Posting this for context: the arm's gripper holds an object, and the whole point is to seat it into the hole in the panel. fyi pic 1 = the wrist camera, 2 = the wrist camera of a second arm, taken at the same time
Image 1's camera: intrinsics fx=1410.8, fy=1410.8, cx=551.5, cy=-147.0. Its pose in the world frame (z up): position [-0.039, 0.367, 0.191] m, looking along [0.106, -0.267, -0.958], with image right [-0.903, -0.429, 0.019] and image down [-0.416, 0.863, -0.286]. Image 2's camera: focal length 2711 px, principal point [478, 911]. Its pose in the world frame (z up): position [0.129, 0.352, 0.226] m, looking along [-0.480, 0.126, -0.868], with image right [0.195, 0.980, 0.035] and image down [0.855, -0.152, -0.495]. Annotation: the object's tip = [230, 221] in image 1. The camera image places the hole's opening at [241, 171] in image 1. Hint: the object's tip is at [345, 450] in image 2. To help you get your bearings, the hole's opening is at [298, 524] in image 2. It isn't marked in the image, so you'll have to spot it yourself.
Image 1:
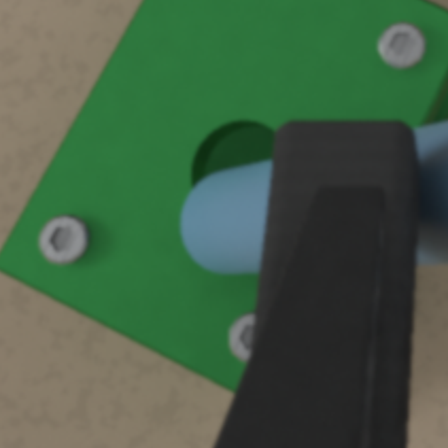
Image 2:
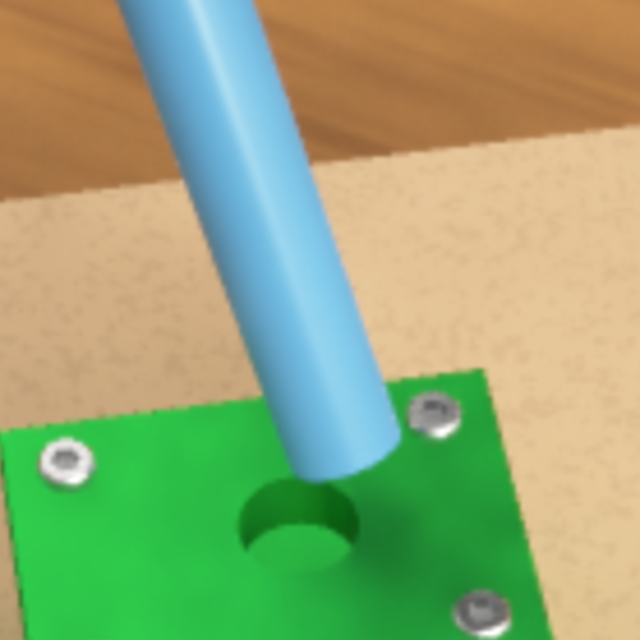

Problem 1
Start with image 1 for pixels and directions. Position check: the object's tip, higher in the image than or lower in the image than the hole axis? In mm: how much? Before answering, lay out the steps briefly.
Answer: Tip at [230, 221], hole at [241, 171]
Gap along the axis ≈ 5.7 mm
Pushed straight in, it lands at [241, 223]
Its miss has a component of 52.6 px toward the bottom of the picture
Scale that way ≈ 10.39 px/mm
Offset = 52.6 / 10.39 = 5.1 mm
=> 5.1 mm lower
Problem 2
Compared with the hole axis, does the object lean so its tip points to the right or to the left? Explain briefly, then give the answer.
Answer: Tip at [230, 221]
30 mm back along its center line: [362, 204]
If it were straight, that would be at [150, 206]
The difference has a component of 201.9 px to the right
At about 13.22 px/mm, that's 201.9 / 13.22 = 15.3 mm
Its tail end leans asin(15.3 / 30) = 31° that way, so its tip points to the left
=> left
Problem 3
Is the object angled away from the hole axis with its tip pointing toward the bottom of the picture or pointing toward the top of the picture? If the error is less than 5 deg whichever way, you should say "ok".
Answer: ok
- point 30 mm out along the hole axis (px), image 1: [168, 144]
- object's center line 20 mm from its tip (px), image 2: [264, 224]
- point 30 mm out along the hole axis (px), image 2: [288, 270]
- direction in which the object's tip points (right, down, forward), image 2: [0.28, 0.78, 0.56]
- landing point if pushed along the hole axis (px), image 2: [345, 493]
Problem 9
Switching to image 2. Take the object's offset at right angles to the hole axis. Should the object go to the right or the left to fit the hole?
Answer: It should go to the left.
